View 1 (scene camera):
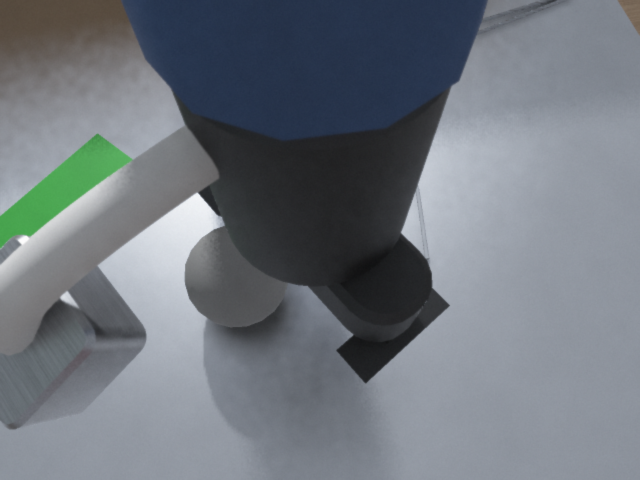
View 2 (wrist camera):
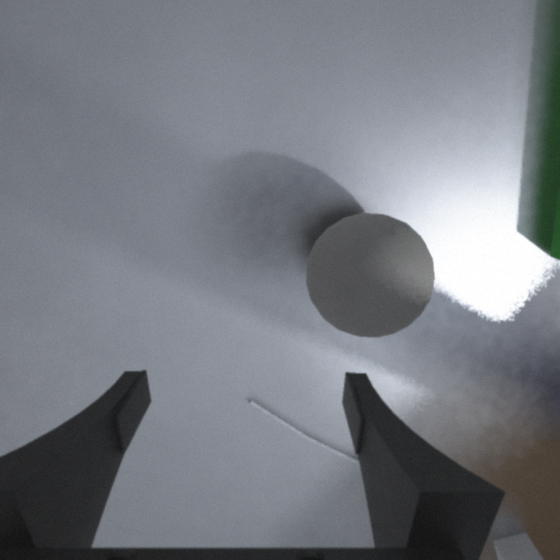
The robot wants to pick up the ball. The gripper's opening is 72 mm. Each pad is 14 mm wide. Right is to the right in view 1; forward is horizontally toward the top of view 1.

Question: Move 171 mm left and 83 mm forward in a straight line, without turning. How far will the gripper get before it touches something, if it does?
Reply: All the way
